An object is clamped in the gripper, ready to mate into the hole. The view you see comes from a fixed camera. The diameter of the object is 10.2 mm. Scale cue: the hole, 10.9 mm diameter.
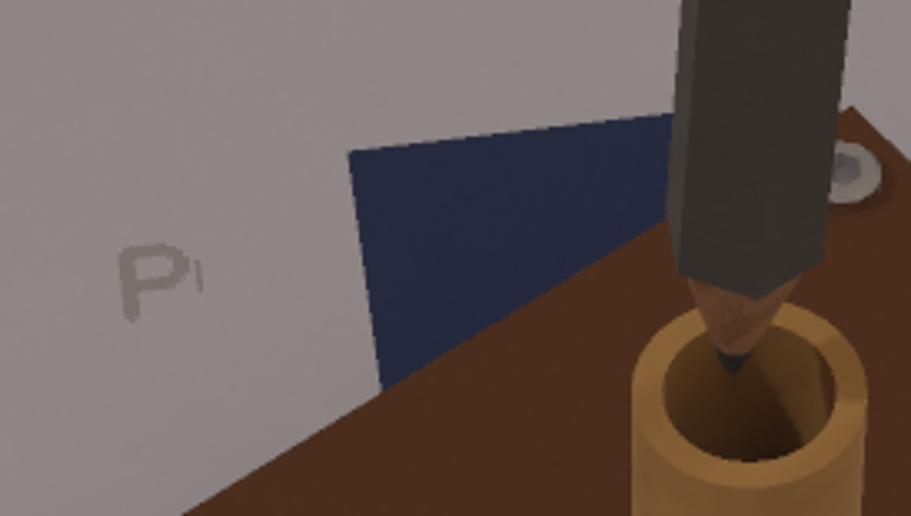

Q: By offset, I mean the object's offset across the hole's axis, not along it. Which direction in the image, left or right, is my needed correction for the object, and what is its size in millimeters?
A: Right, 1 mm
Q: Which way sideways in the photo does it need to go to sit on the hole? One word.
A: right
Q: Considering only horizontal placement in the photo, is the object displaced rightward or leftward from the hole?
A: It's displaced leftward.
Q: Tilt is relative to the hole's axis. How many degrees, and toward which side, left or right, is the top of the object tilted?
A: 2 degrees, right
